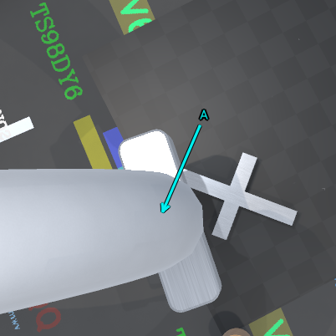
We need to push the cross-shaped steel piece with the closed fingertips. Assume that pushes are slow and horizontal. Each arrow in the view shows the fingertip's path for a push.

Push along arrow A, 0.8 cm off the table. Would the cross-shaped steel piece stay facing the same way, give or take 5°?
No
